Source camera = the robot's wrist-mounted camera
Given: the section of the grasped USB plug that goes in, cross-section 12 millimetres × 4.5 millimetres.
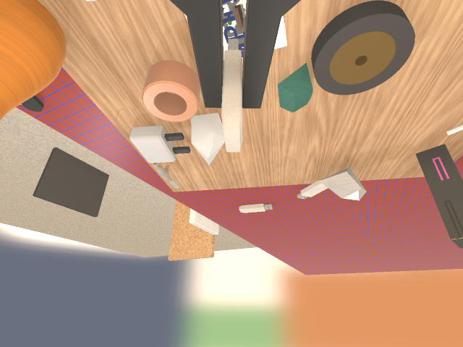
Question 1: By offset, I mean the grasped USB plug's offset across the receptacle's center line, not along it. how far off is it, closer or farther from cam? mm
farther, 8.1 mm

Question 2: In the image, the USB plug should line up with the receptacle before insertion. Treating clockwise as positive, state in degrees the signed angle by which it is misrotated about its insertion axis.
+14.6°

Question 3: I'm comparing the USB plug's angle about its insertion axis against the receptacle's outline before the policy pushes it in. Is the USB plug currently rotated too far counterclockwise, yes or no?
No.

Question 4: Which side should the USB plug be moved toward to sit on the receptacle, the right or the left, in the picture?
right

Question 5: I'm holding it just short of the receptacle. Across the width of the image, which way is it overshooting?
To the left.
